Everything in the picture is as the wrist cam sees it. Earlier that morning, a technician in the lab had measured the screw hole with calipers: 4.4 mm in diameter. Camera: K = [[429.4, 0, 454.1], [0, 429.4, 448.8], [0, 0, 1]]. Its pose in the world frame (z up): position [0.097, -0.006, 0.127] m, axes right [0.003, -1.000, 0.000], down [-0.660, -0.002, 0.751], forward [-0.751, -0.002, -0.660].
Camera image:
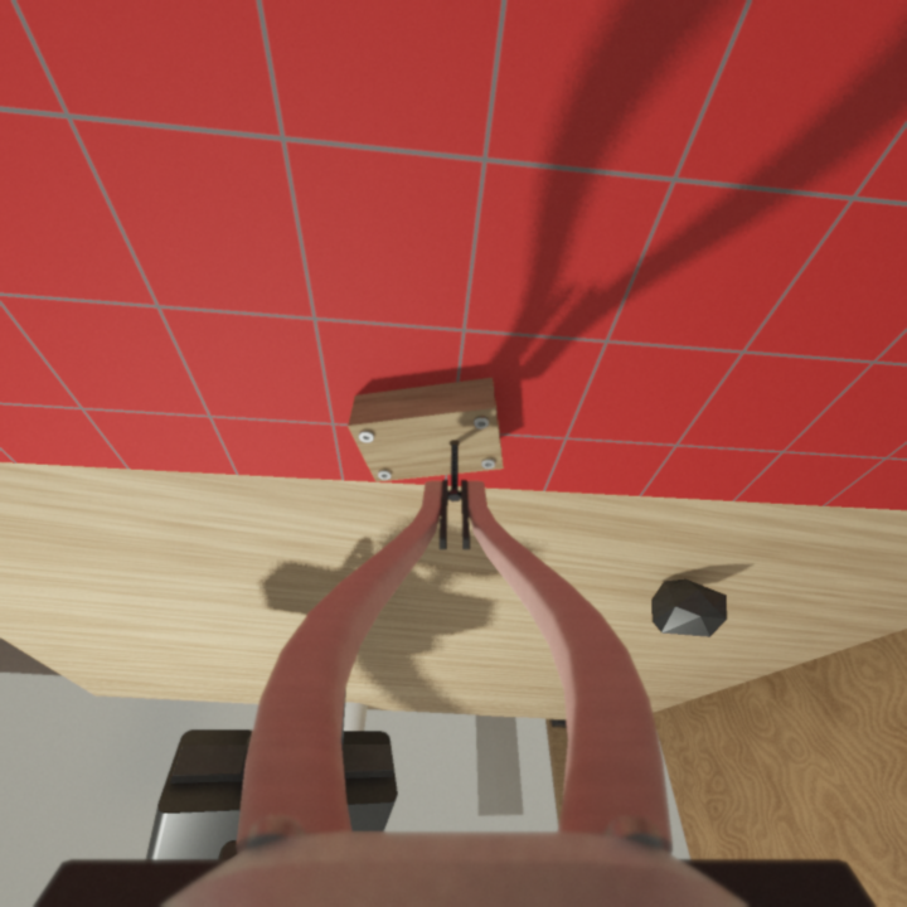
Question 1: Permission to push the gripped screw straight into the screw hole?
Yes. It's lined up and straight, so slide it straight in.

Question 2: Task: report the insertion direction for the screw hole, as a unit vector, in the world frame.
[0.00, 0.00, -1.00]

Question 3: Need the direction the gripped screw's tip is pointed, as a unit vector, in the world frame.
[0.00, 0.00, -1.00]
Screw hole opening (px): (454, 443)
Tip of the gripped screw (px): (454, 446)
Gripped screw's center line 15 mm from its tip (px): (454, 477)
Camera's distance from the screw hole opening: 16.4 cm
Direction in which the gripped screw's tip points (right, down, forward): [0.00, -0.75, 0.66]
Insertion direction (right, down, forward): [0.00, -0.75, 0.66]
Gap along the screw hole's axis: 1.7 mm
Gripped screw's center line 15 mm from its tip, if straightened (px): (454, 477)
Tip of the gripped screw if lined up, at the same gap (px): (454, 446)
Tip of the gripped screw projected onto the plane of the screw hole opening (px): (454, 443)
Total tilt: 0°
